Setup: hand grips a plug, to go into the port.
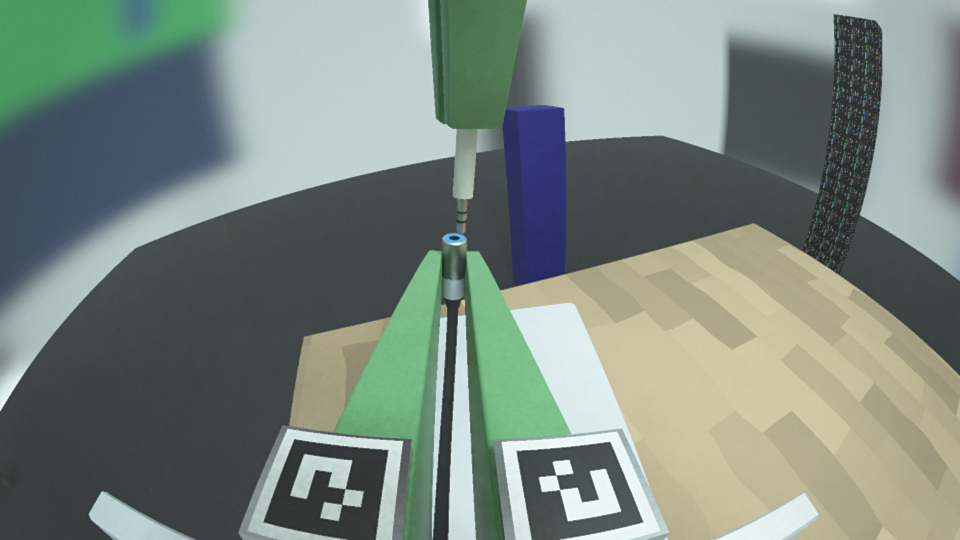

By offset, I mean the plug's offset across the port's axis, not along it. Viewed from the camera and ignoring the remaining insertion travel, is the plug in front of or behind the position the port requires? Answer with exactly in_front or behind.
behind
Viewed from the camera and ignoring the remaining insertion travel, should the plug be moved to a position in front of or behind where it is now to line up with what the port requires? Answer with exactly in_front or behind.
in_front
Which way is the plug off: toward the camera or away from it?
Away from the camera, 4.6 mm.
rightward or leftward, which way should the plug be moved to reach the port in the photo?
leftward
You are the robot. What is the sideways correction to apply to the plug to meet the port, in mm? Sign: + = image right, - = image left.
-2.2 mm
